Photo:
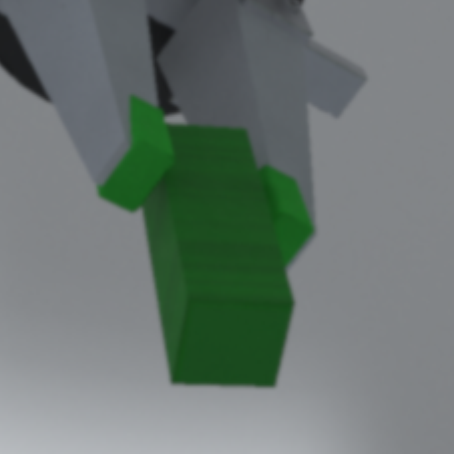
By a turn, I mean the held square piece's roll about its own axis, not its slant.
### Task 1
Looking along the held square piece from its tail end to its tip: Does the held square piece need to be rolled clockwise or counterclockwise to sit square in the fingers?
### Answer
counterclockwise
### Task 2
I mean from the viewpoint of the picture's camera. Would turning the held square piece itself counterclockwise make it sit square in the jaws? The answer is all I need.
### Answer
no
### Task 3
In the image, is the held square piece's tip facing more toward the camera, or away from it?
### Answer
toward
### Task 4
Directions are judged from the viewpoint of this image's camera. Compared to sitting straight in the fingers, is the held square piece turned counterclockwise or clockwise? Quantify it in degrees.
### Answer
26° counterclockwise
